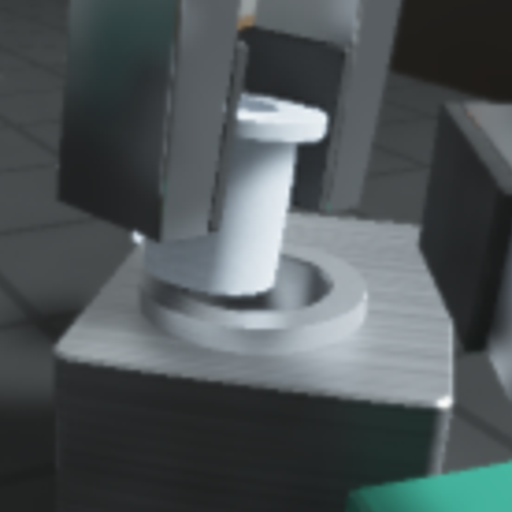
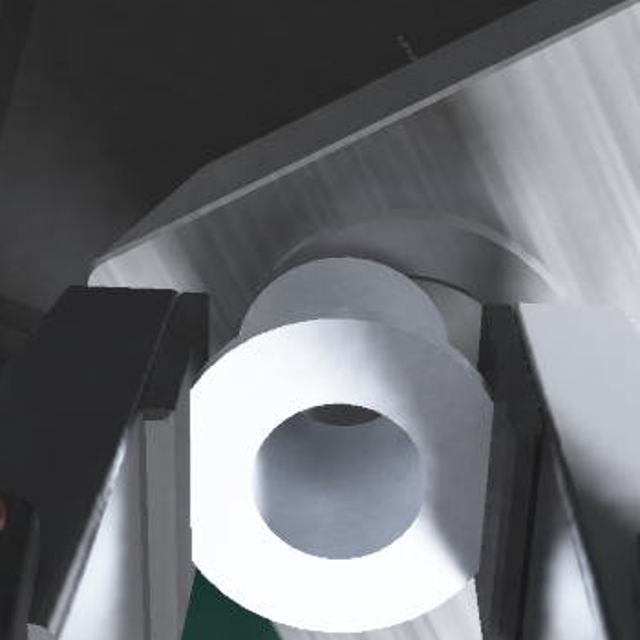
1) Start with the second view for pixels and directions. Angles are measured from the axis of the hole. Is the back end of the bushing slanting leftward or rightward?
It slants rightward.
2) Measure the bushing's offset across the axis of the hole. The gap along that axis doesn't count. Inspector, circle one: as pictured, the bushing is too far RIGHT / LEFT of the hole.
Left
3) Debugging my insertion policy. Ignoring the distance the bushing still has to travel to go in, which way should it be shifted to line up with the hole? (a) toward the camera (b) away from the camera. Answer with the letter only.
b
